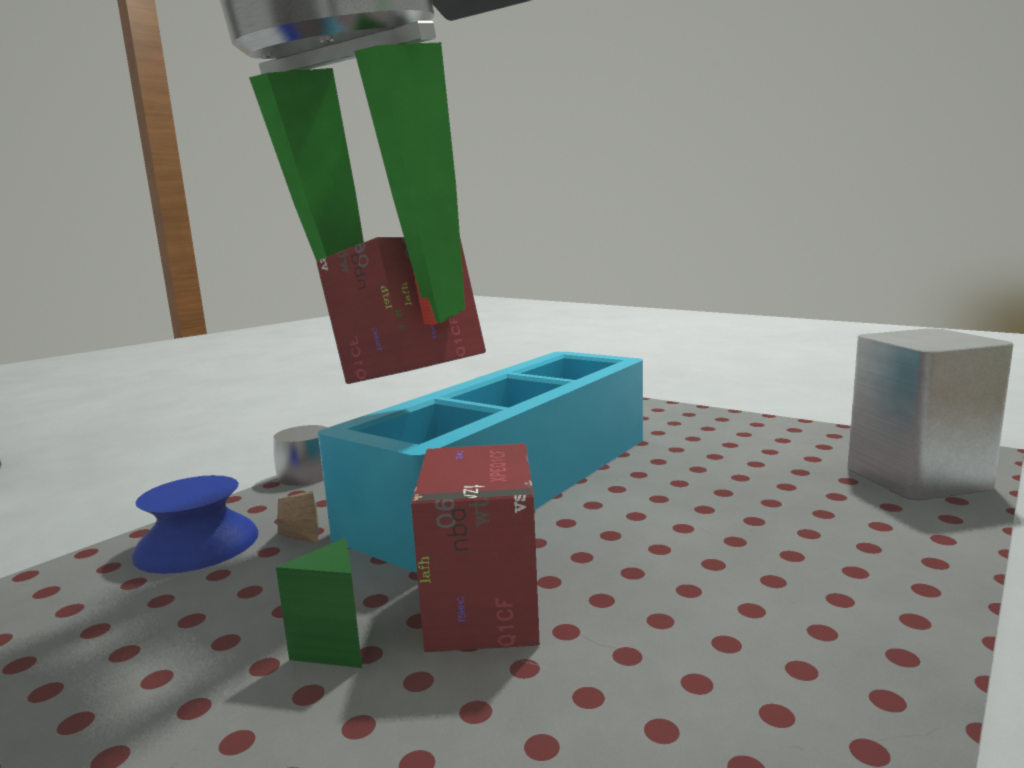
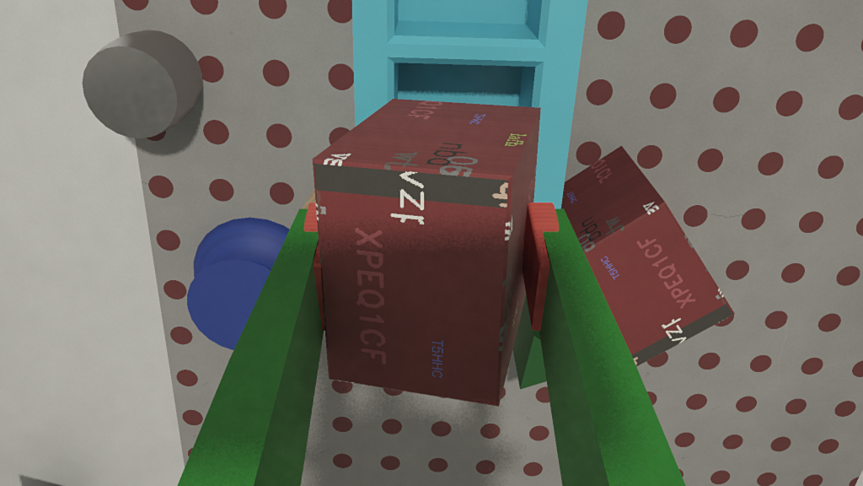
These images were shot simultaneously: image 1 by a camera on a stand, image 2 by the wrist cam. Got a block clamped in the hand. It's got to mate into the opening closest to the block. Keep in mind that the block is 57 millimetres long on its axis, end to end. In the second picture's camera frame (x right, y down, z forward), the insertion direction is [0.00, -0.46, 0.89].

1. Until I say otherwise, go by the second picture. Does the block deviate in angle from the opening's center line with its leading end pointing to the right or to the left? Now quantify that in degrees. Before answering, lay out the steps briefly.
Leading end at [463, 196]
50 mm back along its center line: [417, 276]
If it were straight, that would be at [472, 287]
The difference has a component of 53.7 px to the left
At about 4.58 px/mm, that's 53.7 / 4.58 = 11.7 mm
Its tail end leans asin(11.7 / 50) = 14° that way, so its leading end points to the right
Answer: Right, 14°

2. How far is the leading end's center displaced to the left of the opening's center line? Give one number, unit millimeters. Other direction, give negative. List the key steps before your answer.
Leading end at [463, 196], opening at [460, 155]
Gap along the axis ≈ 25.4 mm
Pushed straight in, it lands at [459, 164]
Its miss has a component of 2.0 px to the left
Scale that way ≈ 3.16 px/mm
Offset = 2.0 / 3.16 = 0.6 mm
Answer: 0.6

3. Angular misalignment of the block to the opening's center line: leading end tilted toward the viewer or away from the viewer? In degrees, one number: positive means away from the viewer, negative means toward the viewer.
4

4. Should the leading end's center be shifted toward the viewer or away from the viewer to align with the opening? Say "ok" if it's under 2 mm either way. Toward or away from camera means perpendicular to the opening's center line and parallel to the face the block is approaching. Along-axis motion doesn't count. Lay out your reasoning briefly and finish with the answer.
The second picture: leading end at [463, 196], opening at [460, 155]
The first picture: leading end at [418, 368], opening at [427, 419]
Let g be the gap along the axis, d the offset away from the second picture's camera, and s the offset to the right in the second picture
s ≈ -0.6 mm
In the second picture it looks 11.6 mm out along the axis: 0.34 g + 0.94 d = 11.6
In the first picture it looks 23.8 mm out along the axis: 0.96 g - 0.23 d - 0.16 s = 23.8
Solving: g = 25.4 mm, d = 3.1 mm
Answer: Toward

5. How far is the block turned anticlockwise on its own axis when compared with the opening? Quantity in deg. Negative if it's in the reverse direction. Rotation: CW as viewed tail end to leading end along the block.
2

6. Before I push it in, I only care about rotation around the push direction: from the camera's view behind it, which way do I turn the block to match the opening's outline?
Clockwise
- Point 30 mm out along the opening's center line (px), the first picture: [422, 357]
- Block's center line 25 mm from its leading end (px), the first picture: [406, 315]
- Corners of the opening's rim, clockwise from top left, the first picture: [352, 428], [434, 399], [498, 410], [418, 442]
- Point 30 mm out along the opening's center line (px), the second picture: [464, 192]
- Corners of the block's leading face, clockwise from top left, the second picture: [396, 100], [538, 109], [525, 285], [399, 270]
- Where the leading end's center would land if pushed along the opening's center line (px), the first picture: [422, 420]

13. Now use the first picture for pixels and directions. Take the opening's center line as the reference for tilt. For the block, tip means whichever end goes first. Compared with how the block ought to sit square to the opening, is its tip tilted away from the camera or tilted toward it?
Toward it

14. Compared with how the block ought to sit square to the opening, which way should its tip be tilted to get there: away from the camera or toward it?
Away from the camera
